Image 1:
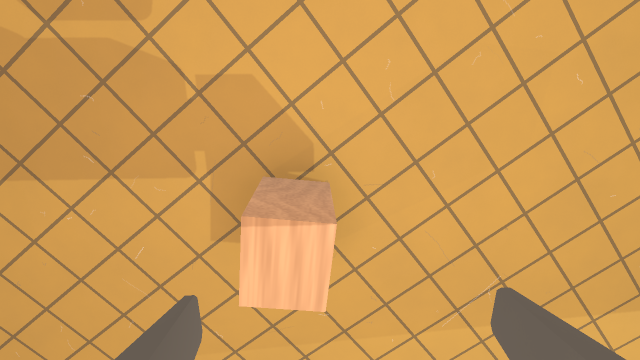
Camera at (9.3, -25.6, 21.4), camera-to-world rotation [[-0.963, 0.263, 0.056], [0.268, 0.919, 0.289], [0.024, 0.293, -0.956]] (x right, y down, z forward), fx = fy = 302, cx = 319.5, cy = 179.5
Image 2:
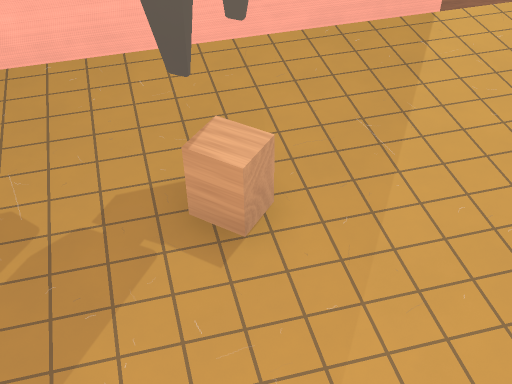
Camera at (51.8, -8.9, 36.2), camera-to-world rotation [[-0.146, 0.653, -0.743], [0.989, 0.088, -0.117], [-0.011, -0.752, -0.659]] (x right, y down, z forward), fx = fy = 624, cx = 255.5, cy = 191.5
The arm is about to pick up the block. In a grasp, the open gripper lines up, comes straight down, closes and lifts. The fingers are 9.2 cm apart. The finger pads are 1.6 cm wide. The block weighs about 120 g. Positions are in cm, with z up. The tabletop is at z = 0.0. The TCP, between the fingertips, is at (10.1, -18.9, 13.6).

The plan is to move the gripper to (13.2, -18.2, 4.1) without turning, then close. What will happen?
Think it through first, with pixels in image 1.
Open fingertips: (211, 225) and (358, 222)
Their height above the table: 4.1 cm
Way in: clear.
The fingers overlap it by 3.1 cm from their tips.
Width at the pads: 5.0 cm
Once gripped, the pads press on it head-on.
Weight: about 120 g
Center of mass: (290, 235), 1.1 cm horizontally from the middle of where it's gripped
The pads can hold that.
Answer: It's held firmly, and lifts cleanly.
